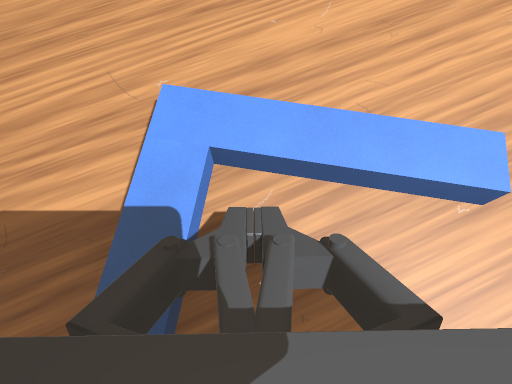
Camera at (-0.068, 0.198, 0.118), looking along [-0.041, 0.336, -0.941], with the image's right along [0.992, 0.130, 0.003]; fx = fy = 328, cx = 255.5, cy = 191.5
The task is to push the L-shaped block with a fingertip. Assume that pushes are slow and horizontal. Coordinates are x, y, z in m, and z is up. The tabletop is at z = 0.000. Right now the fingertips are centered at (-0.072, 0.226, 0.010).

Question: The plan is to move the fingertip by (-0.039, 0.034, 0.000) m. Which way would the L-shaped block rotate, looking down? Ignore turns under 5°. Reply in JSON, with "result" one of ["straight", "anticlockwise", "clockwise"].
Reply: {"result": "clockwise"}

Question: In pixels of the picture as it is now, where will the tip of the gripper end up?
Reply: (162, 122)

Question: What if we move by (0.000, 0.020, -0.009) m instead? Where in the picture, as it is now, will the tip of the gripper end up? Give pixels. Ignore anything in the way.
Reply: (260, 178)

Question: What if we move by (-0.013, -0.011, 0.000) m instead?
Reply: (210, 247)
